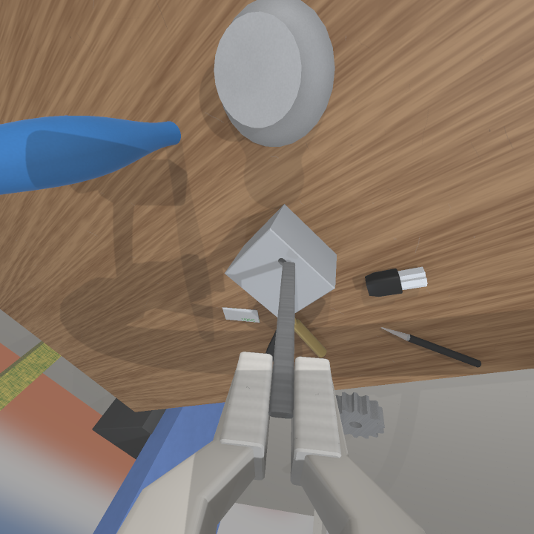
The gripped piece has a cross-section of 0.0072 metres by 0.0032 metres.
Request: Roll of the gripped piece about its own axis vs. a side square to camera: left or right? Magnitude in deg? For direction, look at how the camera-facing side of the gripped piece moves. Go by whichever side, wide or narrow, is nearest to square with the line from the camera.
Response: 0°
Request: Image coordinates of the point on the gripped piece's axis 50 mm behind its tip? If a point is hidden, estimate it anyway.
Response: (285, 331)
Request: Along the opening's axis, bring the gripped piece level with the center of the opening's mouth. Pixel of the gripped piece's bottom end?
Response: (290, 260)
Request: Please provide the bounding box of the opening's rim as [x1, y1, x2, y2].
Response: [278, 258, 290, 268]
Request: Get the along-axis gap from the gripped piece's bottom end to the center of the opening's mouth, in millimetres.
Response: 4 mm
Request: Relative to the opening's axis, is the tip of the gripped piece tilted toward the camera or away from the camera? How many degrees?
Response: away, 3°
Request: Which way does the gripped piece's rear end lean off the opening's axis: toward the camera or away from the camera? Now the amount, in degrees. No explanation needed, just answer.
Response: toward, 3°
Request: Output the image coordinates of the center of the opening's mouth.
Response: (284, 263)
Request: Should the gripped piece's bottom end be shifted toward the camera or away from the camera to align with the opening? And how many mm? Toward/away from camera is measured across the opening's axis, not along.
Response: away, 3 mm
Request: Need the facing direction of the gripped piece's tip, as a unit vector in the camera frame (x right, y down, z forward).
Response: [0.10, -0.54, 0.83]
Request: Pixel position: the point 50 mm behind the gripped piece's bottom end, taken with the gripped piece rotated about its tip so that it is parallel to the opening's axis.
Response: (266, 330)
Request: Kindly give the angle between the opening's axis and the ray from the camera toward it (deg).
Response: 34°
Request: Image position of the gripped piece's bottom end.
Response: (288, 264)
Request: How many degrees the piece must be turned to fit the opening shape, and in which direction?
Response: 41° clockwise
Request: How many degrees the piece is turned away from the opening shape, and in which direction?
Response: 41° counterclockwise
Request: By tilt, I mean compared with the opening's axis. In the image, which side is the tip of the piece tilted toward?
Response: Left
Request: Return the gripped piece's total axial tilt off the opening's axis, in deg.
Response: 9°
